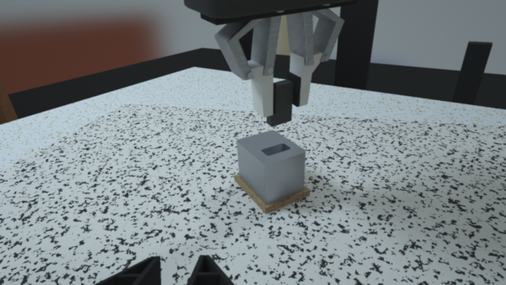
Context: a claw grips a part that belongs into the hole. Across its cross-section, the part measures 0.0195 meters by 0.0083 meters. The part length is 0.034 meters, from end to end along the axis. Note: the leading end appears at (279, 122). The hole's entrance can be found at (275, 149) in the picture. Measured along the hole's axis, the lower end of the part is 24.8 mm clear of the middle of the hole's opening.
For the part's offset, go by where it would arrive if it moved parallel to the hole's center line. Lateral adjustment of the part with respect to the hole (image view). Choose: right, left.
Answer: Left
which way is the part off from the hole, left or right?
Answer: right
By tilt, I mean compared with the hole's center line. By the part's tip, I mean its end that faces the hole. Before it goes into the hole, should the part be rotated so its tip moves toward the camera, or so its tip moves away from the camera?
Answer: It should be rotated so its tip moves toward the camera.
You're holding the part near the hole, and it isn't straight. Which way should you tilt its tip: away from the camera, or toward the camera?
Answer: toward
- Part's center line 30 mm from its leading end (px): (279, 87)
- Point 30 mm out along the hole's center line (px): (275, 116)
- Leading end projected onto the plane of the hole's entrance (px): (279, 148)
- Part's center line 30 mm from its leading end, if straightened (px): (279, 86)
